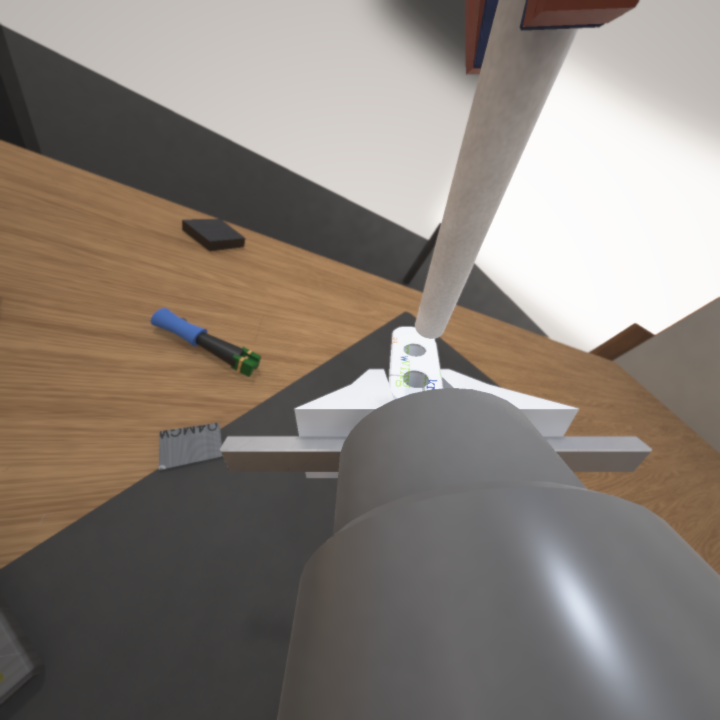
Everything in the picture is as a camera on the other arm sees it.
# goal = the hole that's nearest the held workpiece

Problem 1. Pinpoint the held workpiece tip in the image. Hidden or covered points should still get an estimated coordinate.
(429, 326)
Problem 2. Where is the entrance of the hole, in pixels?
(415, 378)
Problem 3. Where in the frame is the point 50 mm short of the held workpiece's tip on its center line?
(494, 139)
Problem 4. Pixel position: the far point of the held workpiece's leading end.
(431, 315)
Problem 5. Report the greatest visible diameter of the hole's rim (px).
26 px
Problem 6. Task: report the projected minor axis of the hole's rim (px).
17 px
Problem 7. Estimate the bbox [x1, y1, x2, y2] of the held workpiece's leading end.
[414, 315, 444, 338]
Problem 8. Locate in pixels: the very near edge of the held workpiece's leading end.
(427, 338)
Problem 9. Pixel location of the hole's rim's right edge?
(428, 380)
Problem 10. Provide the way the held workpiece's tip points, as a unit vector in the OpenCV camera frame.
[0.04, 0.48, 0.87]
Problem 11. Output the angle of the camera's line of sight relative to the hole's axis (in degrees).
48°
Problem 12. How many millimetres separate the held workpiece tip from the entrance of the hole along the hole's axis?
23.8 mm
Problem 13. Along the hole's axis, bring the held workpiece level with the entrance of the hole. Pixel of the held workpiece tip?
(420, 378)
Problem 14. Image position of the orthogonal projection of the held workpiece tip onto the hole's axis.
(424, 327)
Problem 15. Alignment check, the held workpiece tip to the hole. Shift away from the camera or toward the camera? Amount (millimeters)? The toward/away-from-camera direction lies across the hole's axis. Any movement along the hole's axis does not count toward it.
Toward, 0.5 mm
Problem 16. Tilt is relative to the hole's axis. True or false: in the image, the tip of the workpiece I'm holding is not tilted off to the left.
False
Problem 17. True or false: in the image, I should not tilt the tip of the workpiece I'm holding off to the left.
True
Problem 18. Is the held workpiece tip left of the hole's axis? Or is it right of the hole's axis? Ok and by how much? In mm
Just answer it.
Right, 1.7 mm
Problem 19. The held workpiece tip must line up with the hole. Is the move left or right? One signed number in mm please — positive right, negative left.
-1.7
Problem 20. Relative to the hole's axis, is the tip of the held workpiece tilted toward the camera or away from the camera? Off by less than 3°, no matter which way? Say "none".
Away
